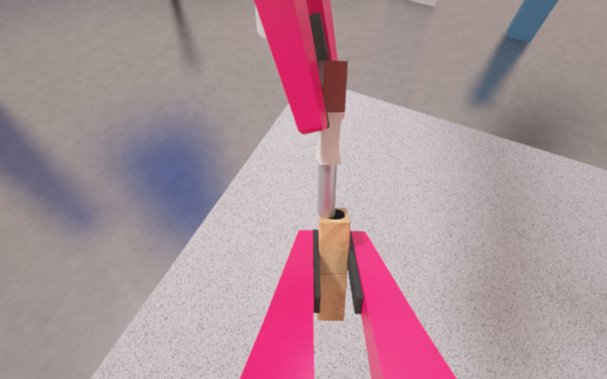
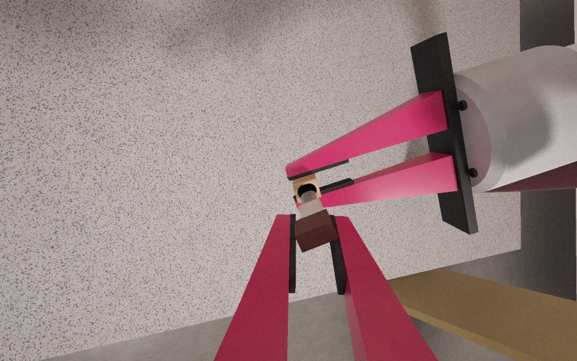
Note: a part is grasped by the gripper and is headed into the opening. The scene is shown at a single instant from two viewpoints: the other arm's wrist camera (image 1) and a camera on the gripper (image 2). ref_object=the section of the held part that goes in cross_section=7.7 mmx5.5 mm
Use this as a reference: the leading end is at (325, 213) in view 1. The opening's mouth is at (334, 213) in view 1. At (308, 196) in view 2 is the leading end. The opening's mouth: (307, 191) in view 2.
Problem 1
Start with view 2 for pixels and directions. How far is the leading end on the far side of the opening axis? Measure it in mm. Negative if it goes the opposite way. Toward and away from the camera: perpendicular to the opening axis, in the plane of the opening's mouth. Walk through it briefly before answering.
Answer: View 2: leading end at (308, 196), opening at (307, 191)
View 1: leading end at (325, 213), opening at (334, 213)
Let g be the gap along the axis, d the offset away from view 2's camera, and s the offset to the right in view 2
s ≈ 0.3 mm
In view 2 it looks 2.7 mm out along the axis: 0.27 g + 0.96 d = 2.7
In view 1 it looks 0.0 mm out along the axis: 0.92 g - 0.4 s = 0.0
Solving: g = 0.1 mm, d = 2.8 mm
Final answer: 2.8
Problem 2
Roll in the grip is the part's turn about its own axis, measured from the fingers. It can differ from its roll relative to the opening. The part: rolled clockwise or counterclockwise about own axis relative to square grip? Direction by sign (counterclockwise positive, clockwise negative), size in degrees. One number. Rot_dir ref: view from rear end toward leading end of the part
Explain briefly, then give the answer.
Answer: Across its leading end, its midline runs from (301, 199) to (316, 193)
Square in the fingers, that would run from (300, 196) to (316, 197)
So it's rolled about 25° counterclockwise
Final answer: 25
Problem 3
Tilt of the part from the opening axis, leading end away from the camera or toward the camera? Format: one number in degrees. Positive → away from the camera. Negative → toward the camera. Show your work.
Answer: If it were straight, the part would be seen about 17° from end-on
It's seen about 17° from end-on
Its rear end leans 17 - 17 = 0°
Final answer: 0
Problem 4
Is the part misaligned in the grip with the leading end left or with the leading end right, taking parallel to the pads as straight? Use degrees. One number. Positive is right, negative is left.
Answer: 0
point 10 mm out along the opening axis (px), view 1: (335, 185)
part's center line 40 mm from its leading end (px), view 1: (330, 85)
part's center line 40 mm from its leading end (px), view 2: (315, 229)
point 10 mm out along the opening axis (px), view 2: (308, 197)
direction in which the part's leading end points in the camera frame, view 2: [0.01, -0.23, 0.97]
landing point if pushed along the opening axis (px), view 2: (308, 196)
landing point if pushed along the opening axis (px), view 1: (325, 213)
